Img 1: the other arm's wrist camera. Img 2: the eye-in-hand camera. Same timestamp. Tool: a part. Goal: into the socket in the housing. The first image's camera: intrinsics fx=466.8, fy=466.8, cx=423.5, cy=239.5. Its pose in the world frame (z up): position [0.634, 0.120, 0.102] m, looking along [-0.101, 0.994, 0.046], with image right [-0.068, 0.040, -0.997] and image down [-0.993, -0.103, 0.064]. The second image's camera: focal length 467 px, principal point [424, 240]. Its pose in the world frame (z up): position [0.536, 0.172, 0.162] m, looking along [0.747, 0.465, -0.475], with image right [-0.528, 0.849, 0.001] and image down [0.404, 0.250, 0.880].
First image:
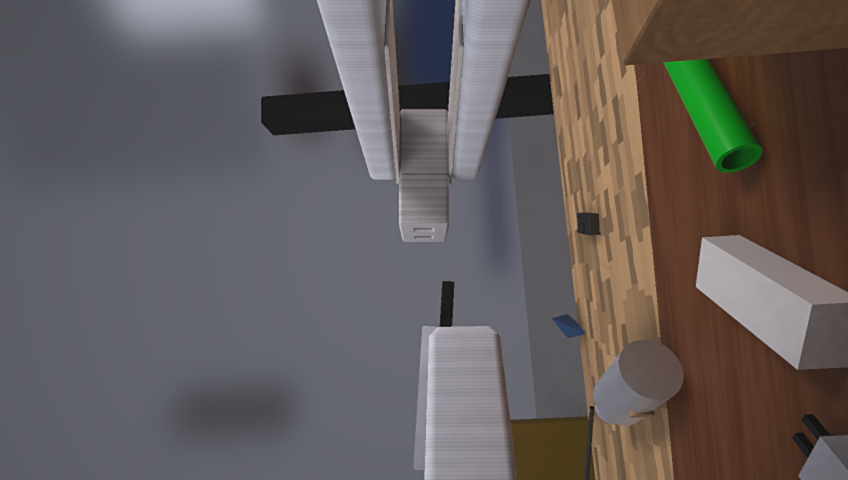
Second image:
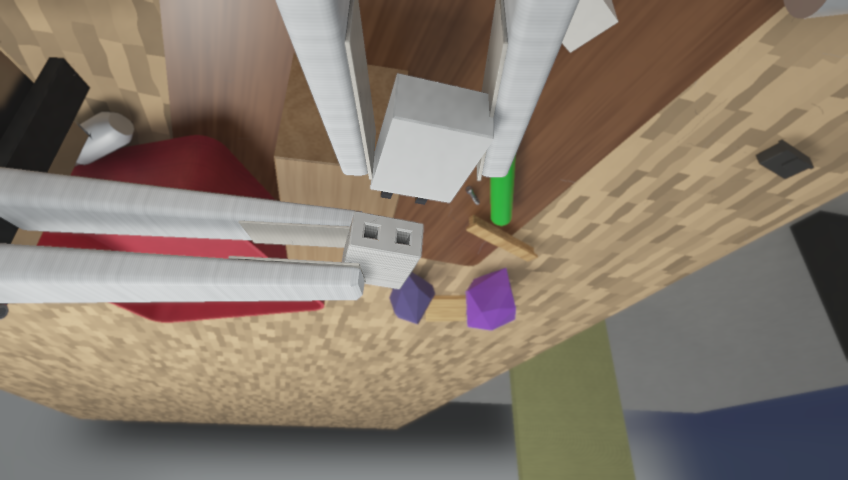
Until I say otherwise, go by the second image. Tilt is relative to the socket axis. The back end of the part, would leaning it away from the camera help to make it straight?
Yes

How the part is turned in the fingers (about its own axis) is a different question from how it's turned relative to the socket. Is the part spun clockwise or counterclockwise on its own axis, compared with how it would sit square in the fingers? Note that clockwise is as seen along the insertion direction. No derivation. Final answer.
Clockwise

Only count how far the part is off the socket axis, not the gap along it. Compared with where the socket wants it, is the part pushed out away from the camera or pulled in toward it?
Pushed out

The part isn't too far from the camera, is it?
Yes, it is.
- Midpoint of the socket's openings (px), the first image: [424, 234]
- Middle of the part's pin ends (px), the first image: [447, 283]
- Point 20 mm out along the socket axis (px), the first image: [424, 331]
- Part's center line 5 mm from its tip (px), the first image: [446, 308]
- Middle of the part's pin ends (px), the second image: [403, 196]
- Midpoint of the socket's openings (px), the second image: [387, 233]
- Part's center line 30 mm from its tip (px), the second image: [439, 119]
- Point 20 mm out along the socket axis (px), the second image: [406, 193]
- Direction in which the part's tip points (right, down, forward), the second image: [-0.25, 0.35, 0.90]
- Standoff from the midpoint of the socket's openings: 10 mm
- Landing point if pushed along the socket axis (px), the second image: [393, 216]
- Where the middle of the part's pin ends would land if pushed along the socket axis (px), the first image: [447, 235]
